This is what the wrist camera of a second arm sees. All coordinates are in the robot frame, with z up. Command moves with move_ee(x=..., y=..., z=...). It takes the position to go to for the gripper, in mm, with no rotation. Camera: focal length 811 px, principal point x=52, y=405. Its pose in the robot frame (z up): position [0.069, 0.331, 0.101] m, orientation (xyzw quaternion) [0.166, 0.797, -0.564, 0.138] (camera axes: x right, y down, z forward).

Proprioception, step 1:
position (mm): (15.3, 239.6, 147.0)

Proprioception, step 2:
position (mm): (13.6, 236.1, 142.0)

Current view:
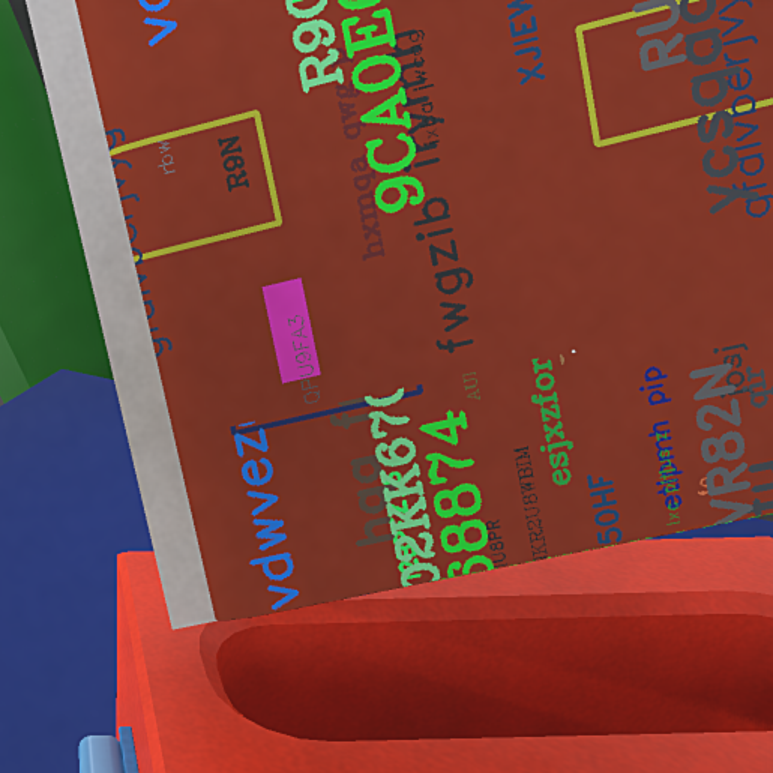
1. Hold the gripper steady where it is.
move_ee(x=13.6, y=236.1, z=142.0)
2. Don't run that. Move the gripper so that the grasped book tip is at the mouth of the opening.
move_ee(x=13.0, y=236.6, z=124.3)
